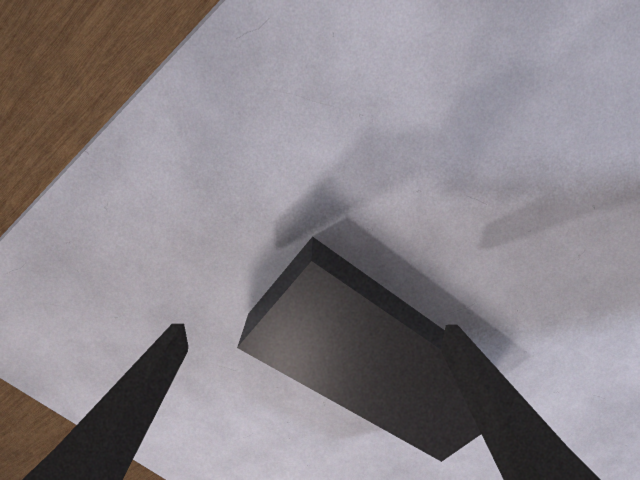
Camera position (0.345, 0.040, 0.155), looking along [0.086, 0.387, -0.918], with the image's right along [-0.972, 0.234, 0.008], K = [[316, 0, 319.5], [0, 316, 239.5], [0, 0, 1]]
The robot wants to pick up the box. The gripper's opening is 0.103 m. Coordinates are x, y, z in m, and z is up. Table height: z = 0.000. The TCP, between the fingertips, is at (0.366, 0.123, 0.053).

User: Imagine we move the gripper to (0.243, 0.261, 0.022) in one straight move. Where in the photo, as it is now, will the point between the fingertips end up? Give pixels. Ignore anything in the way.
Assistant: (559, 435)

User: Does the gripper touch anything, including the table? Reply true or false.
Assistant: true
